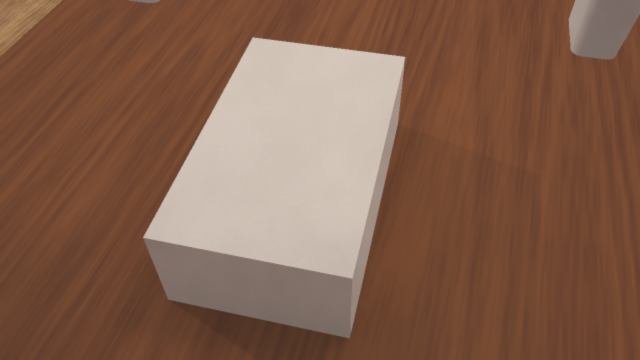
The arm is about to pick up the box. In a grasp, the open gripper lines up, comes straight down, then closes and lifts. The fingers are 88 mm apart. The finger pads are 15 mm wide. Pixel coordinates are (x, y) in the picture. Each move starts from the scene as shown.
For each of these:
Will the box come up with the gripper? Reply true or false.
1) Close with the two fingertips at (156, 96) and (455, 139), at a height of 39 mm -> false
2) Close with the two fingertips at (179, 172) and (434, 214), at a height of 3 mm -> true
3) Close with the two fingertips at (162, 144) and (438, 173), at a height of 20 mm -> true
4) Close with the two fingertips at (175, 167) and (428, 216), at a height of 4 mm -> true
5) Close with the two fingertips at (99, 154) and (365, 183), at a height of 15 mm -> false
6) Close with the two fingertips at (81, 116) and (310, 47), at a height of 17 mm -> false
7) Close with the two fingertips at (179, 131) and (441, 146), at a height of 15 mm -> true
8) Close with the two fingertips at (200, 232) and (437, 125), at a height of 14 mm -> false
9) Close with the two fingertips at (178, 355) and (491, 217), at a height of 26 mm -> false
